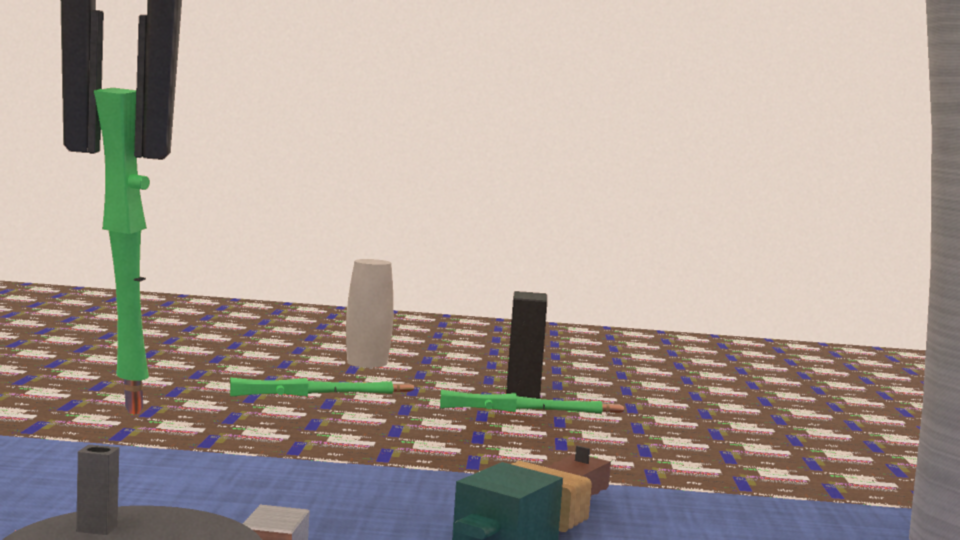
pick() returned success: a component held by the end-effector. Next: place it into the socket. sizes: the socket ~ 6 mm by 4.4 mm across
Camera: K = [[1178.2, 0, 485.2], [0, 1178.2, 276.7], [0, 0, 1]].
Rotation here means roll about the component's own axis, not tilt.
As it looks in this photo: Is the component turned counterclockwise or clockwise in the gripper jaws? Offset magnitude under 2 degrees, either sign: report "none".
clockwise
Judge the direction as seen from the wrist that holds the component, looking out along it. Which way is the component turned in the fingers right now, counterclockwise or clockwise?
clockwise
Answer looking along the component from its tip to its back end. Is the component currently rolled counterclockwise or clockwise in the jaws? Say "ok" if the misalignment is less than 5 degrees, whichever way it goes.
counterclockwise
